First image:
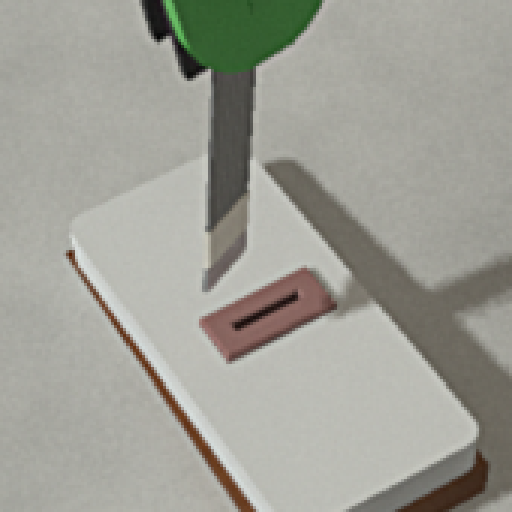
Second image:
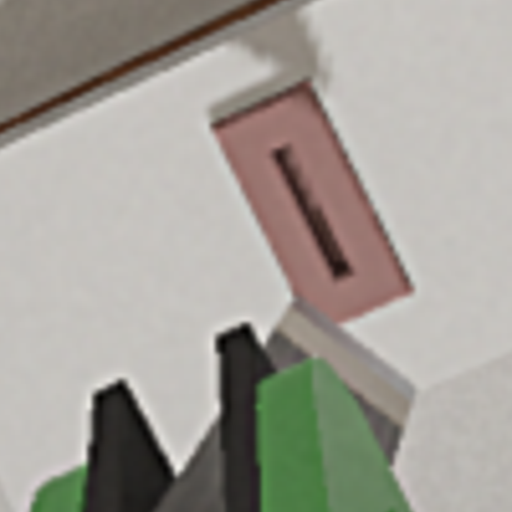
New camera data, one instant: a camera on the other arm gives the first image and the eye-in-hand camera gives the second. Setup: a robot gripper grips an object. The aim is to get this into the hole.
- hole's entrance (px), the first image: x=267, y=309
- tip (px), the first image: x=224, y=270
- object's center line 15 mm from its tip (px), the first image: x=228, y=178
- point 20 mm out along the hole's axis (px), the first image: x=259, y=208
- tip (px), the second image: x=353, y=344
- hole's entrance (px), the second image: x=311, y=211
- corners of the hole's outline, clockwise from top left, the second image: x=271, y=151, x=288, y=143, x=351, y=271, x=334, y=279
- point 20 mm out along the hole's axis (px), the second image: x=304, y=302
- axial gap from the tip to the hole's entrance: 13 mm
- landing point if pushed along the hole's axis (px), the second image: x=353, y=283
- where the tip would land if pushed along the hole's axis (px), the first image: x=230, y=331

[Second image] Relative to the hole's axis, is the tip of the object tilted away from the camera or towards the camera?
away

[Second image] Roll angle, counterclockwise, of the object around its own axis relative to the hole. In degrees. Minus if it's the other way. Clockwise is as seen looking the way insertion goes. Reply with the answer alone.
+30

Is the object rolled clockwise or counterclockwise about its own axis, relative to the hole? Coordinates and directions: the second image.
counterclockwise

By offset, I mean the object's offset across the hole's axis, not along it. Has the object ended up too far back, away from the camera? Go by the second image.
Yes

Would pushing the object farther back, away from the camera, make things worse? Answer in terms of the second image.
Yes

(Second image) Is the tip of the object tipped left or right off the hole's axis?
right
